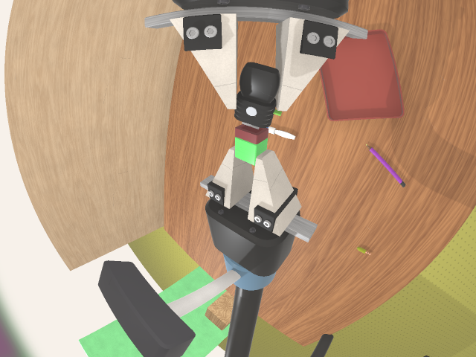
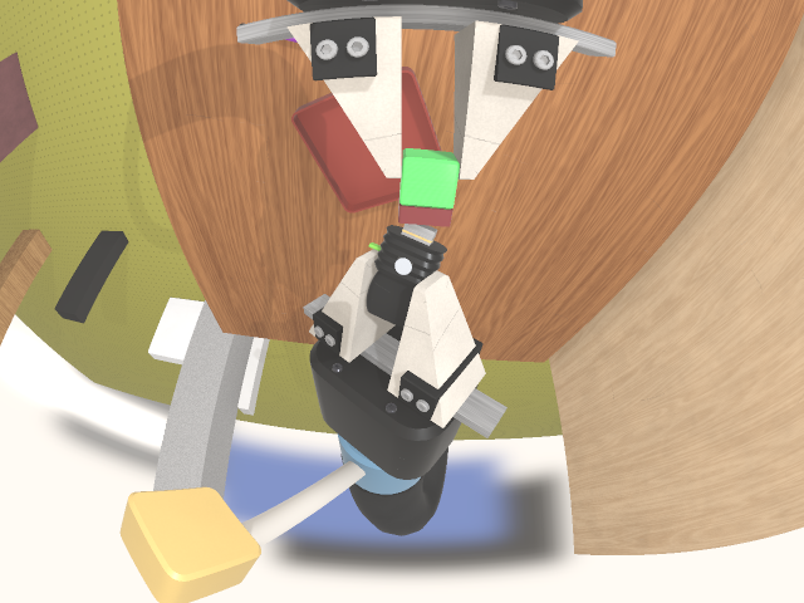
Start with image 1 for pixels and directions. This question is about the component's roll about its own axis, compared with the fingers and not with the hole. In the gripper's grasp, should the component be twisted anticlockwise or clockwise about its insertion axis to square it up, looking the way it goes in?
Anticlockwise

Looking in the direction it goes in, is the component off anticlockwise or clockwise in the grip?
clockwise

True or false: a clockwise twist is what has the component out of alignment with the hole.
False

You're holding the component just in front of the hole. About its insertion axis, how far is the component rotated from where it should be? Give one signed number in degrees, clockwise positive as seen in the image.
-18.2°

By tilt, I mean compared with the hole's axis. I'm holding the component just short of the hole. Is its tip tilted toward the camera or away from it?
Away from the camera.

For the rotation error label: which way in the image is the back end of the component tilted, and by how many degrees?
Right, 5.8°
